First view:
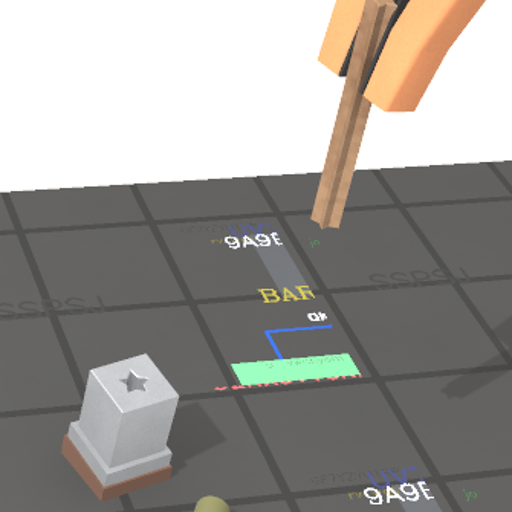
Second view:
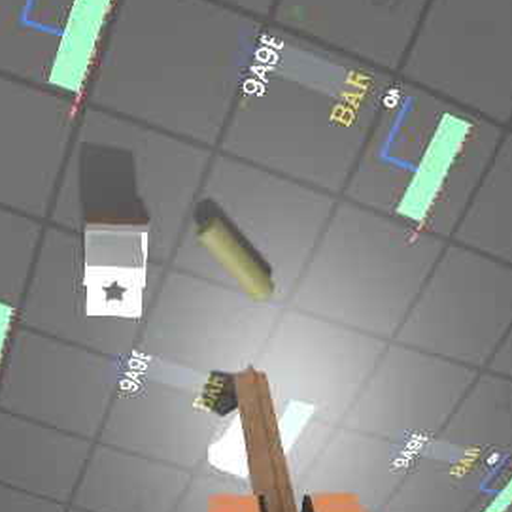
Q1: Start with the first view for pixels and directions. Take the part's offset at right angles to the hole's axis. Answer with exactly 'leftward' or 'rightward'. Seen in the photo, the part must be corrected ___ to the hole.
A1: leftward
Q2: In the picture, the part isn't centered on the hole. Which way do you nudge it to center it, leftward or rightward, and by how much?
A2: Leftward, 42.5 mm
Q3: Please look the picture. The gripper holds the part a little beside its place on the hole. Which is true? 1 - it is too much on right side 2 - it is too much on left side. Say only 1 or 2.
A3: 1
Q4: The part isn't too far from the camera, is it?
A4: No, it isn't.
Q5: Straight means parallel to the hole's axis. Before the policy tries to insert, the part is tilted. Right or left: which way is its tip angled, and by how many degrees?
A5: Right, 3 degrees
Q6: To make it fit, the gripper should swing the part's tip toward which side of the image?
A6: Left
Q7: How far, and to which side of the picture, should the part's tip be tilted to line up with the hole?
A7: 3° to the left
